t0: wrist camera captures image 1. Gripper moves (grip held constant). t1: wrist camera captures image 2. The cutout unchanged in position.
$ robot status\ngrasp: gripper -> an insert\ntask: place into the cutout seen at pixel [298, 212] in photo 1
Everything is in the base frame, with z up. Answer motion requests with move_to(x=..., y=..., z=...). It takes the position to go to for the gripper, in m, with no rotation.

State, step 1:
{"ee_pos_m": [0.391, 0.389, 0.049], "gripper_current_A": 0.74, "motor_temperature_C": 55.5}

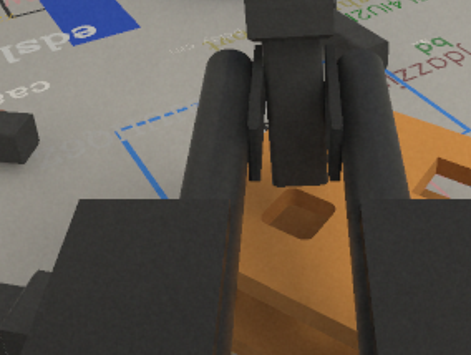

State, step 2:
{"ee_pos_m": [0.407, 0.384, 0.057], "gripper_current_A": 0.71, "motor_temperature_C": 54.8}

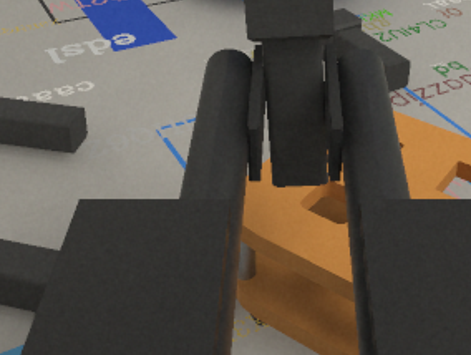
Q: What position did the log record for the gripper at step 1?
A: [0.391, 0.389, 0.049]
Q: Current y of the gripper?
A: 0.384 m
